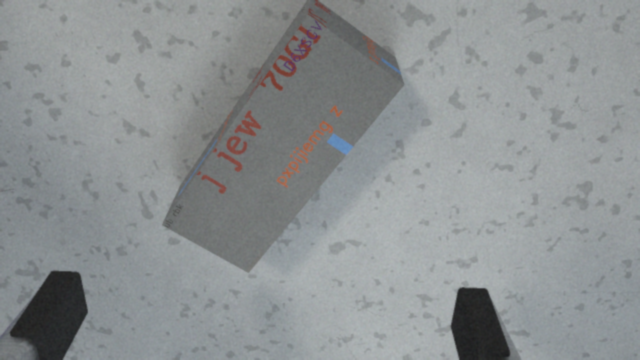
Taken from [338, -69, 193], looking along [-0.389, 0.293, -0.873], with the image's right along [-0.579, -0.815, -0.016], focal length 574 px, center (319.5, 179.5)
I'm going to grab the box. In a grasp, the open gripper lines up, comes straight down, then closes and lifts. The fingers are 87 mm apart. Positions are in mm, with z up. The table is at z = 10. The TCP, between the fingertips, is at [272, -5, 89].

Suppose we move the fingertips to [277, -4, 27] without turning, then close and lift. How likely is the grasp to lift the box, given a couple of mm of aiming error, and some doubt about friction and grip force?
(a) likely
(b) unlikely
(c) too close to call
a

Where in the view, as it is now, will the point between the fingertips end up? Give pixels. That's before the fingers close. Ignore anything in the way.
[276, 165]

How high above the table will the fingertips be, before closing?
17 mm

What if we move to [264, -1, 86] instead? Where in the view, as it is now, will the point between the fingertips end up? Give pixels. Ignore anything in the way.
[276, 320]

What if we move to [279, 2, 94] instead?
[224, 310]

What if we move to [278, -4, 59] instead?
[263, 216]

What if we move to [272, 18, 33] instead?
[230, 218]

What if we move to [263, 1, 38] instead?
[286, 221]

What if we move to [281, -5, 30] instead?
[269, 158]
